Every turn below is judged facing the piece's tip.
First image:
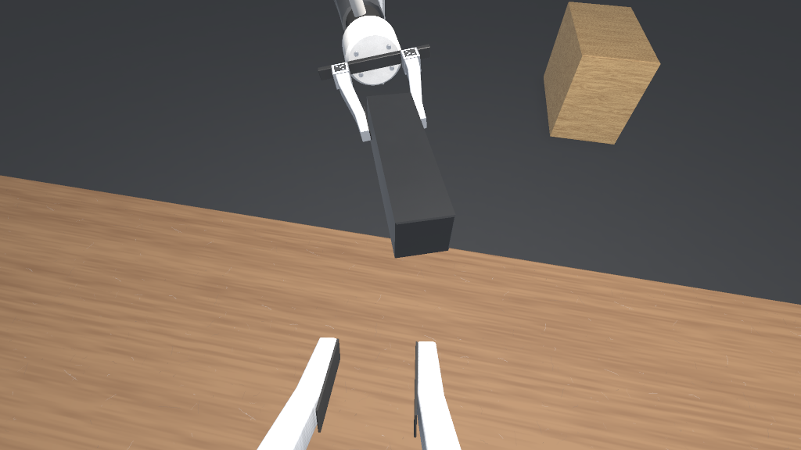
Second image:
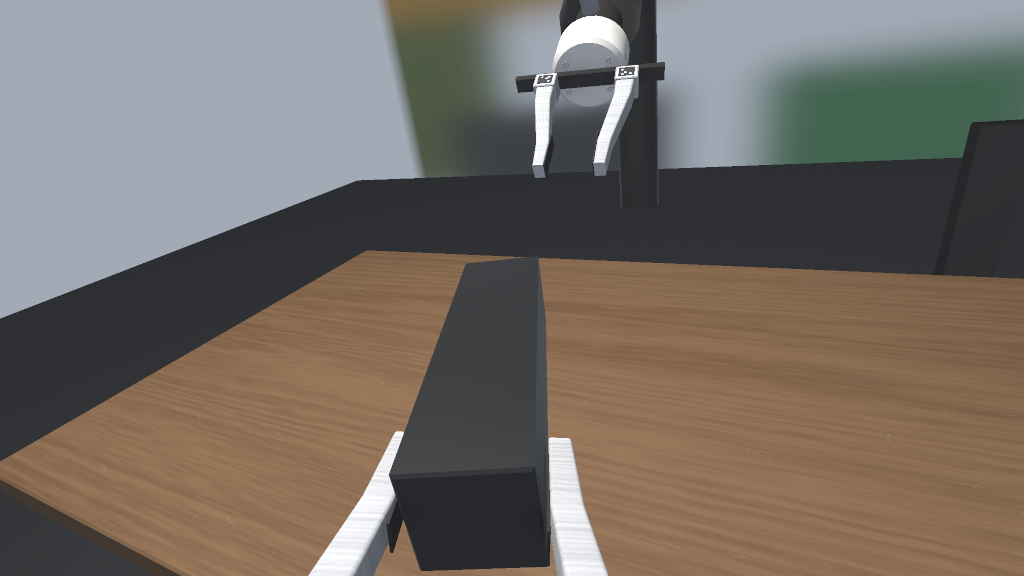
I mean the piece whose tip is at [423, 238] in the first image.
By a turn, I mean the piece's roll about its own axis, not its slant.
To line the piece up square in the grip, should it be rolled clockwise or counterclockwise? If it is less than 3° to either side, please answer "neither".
Counterclockwise
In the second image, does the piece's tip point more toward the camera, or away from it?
Away
